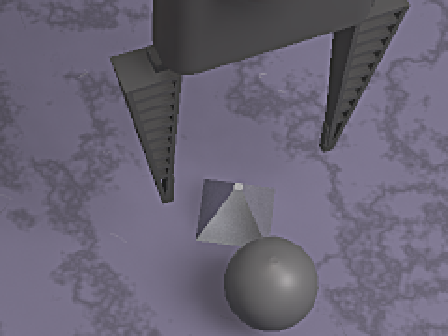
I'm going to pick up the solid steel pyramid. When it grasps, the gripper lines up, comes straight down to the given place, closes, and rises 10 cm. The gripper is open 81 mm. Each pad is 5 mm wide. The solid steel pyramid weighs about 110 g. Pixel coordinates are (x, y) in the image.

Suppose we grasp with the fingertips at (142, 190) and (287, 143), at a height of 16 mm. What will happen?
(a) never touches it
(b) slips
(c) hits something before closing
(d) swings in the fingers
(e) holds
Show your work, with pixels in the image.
Way in: clear.
Between the pads: nothing. They close 7 mm to the side of it.
Answer: a
